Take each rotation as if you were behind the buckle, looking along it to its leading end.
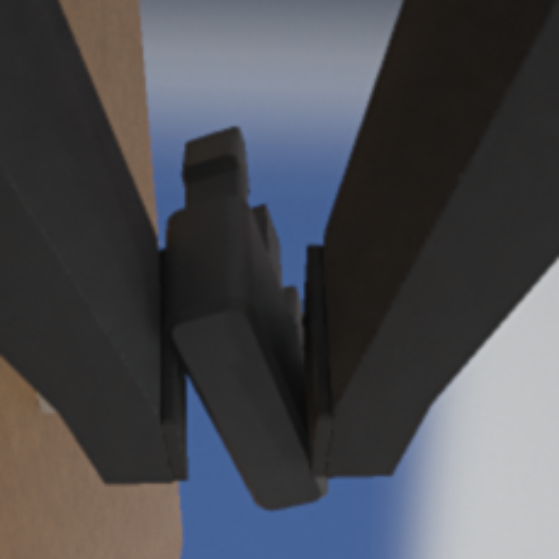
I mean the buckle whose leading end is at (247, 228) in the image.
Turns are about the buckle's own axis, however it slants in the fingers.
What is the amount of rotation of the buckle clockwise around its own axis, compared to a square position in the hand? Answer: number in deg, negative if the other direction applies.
-17
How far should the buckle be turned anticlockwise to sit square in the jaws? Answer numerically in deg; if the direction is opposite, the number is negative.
-17
